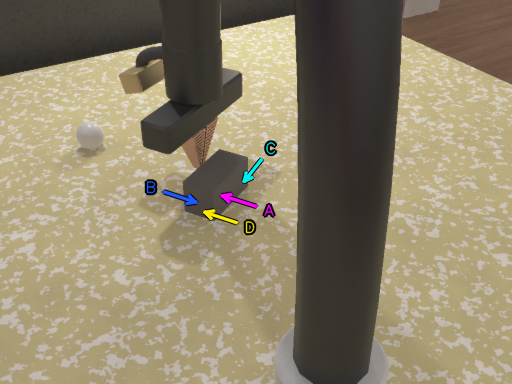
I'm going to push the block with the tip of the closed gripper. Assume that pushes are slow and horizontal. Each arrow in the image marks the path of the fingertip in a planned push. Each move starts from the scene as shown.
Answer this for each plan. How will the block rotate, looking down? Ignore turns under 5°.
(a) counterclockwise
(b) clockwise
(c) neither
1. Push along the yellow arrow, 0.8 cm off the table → b
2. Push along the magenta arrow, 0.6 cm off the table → c
